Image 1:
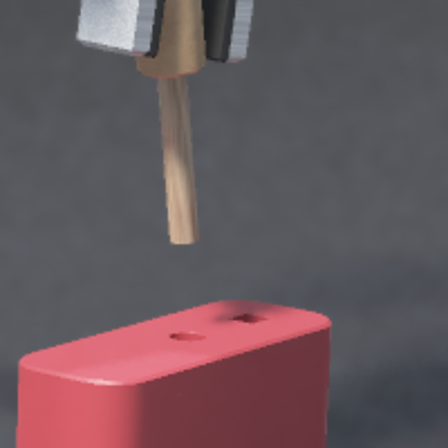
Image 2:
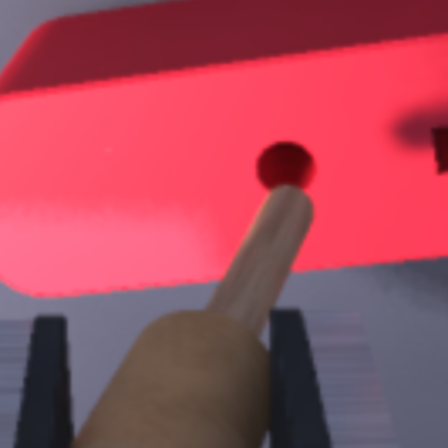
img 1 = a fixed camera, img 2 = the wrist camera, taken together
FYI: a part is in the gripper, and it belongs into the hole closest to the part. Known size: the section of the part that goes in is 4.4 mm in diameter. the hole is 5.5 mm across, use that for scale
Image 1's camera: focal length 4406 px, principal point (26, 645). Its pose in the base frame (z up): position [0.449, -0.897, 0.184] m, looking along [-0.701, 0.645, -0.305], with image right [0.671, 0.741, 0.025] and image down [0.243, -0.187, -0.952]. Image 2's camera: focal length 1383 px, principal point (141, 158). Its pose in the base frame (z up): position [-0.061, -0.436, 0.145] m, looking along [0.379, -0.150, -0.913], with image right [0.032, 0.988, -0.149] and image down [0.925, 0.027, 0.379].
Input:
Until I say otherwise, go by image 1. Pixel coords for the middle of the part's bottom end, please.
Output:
(184, 239)

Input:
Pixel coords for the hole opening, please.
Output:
(187, 336)

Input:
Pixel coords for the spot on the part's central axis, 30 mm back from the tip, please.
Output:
(169, 46)

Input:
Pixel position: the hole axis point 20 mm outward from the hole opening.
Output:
(192, 206)

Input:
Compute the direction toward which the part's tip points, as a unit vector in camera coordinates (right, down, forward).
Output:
[0.09, 0.91, 0.40]

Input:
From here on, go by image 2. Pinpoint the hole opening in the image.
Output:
(286, 169)

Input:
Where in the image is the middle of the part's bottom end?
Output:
(289, 210)

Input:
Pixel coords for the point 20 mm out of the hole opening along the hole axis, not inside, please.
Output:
(272, 266)

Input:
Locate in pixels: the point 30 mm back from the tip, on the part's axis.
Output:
(192, 402)

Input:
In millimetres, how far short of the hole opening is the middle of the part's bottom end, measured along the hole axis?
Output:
14 mm

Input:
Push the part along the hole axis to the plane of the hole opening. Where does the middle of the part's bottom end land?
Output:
(297, 145)

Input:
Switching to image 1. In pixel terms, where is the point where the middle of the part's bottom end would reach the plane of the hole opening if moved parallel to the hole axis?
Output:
(181, 332)

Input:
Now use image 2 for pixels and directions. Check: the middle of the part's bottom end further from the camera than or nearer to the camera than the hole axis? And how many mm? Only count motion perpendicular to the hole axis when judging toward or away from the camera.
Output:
Nearer, 2 mm

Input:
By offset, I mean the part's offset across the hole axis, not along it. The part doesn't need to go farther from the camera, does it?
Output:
Yes, it does.

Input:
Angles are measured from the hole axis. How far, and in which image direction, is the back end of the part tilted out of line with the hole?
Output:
8.8° to the left

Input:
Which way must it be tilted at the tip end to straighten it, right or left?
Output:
left

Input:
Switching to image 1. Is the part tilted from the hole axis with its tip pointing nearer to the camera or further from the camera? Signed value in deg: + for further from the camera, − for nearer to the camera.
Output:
+6.4

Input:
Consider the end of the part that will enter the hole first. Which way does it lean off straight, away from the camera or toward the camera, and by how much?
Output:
Away from the camera, 6.4°

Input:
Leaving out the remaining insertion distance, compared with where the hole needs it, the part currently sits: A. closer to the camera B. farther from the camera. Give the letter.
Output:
B

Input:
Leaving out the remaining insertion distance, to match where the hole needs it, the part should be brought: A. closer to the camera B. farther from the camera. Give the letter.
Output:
A
